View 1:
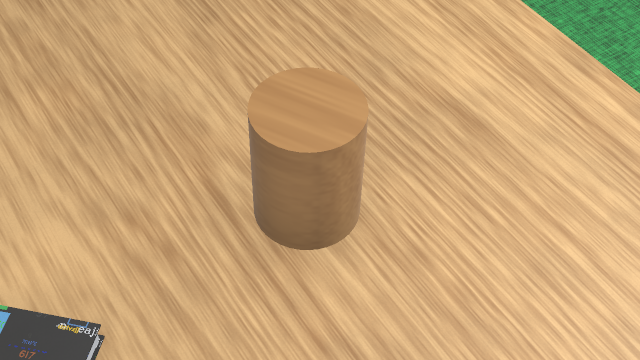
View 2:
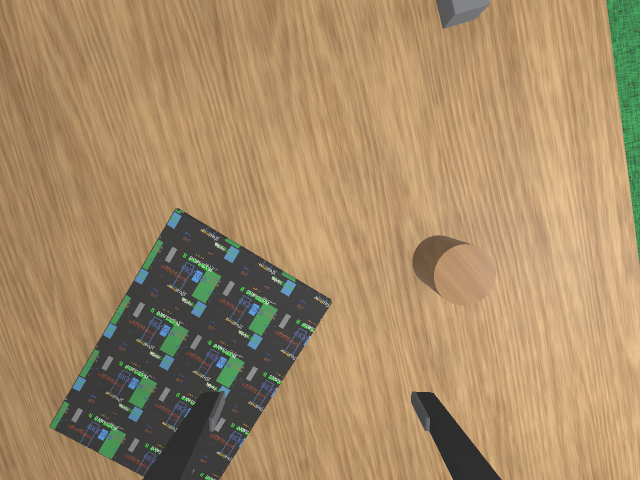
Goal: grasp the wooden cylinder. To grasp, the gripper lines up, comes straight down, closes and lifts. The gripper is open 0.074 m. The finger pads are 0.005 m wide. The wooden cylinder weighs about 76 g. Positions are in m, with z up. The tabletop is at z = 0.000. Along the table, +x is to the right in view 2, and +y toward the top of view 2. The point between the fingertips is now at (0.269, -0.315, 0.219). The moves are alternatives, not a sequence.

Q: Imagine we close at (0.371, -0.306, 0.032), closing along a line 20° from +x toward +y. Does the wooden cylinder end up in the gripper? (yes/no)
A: no

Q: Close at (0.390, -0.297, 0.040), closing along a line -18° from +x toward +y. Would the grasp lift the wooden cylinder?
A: Yes.

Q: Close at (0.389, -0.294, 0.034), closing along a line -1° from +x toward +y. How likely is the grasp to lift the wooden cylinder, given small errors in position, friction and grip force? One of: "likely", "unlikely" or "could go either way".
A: likely

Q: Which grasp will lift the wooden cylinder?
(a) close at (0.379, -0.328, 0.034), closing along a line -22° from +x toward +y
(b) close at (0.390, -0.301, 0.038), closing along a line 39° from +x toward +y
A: (b)

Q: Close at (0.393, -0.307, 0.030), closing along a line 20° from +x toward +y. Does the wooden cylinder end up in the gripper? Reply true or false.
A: true

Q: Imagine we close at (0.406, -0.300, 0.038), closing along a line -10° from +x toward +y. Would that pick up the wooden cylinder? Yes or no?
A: No

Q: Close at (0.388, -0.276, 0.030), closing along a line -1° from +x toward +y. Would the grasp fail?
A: Yes

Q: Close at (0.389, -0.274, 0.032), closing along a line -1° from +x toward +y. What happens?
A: A finger catches its edge, and pushes it aside.

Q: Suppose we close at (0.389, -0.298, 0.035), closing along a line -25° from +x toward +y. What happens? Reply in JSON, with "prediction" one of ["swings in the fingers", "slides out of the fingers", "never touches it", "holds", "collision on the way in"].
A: {"prediction": "holds"}

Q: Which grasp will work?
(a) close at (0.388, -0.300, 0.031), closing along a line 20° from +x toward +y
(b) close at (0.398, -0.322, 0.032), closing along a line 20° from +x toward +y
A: (a)
